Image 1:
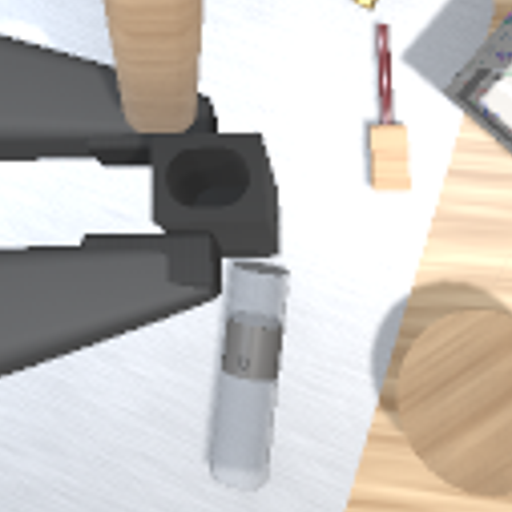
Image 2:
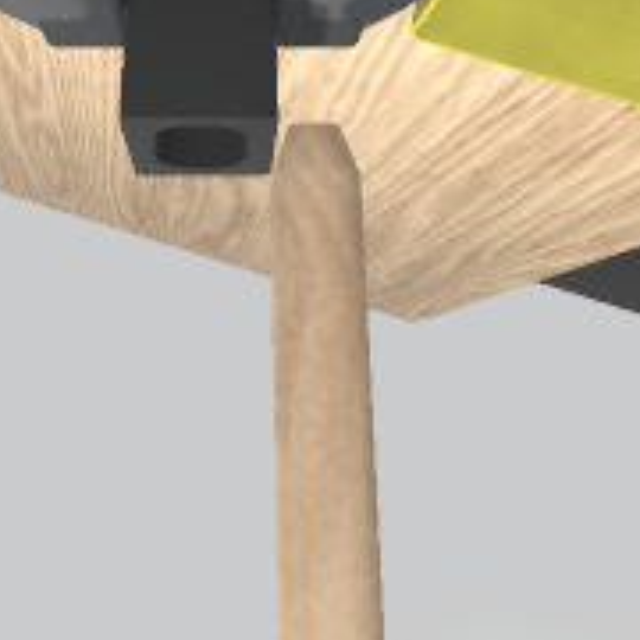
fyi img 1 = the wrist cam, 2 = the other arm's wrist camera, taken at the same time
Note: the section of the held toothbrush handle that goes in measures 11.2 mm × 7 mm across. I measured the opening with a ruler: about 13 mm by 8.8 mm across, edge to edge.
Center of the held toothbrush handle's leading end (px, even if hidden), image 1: [160, 116]
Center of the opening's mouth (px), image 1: [207, 177]
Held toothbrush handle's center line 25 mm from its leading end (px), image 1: [158, 73]
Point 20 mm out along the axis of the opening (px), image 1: [191, 150]
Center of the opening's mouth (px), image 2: [201, 148]
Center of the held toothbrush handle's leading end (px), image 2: [312, 129]
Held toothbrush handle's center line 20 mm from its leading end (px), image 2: [321, 397]
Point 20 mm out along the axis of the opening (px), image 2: [197, 395]
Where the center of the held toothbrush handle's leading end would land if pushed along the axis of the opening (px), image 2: [312, 122]
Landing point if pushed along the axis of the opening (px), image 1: [161, 117]
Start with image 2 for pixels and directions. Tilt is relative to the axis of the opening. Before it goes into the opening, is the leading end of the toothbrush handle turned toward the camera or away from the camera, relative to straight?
toward
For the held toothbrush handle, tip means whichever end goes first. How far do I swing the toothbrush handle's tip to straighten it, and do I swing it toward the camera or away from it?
8°, away from the camera
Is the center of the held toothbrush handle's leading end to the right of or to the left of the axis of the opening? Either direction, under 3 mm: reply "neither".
Right
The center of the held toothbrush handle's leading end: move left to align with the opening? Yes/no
Yes
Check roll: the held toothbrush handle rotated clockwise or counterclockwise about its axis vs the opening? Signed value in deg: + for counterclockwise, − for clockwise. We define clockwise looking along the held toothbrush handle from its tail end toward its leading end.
0
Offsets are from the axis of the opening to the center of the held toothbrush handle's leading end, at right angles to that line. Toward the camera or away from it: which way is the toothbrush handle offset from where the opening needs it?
Toward
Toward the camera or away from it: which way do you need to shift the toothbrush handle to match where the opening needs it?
Away
